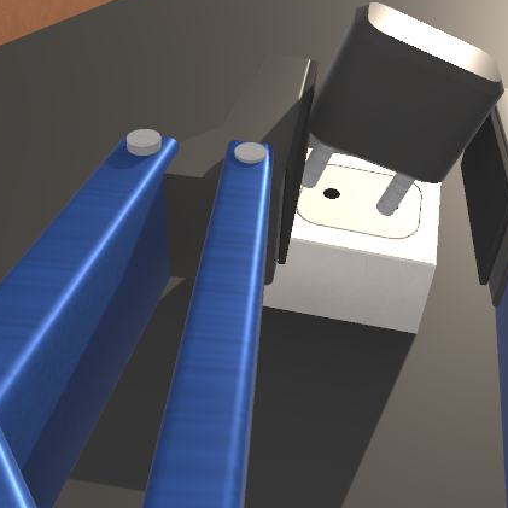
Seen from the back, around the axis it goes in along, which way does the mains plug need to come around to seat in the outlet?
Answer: Clockwise
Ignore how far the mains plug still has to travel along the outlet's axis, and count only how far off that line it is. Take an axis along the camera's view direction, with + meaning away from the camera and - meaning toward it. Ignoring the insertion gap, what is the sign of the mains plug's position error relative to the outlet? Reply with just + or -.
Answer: -
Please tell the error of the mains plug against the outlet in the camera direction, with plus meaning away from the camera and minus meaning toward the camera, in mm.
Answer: -42.4 mm
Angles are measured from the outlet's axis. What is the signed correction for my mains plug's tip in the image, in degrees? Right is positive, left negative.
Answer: 17°
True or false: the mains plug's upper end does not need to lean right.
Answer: true
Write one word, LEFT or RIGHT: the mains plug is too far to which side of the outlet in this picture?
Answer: LEFT
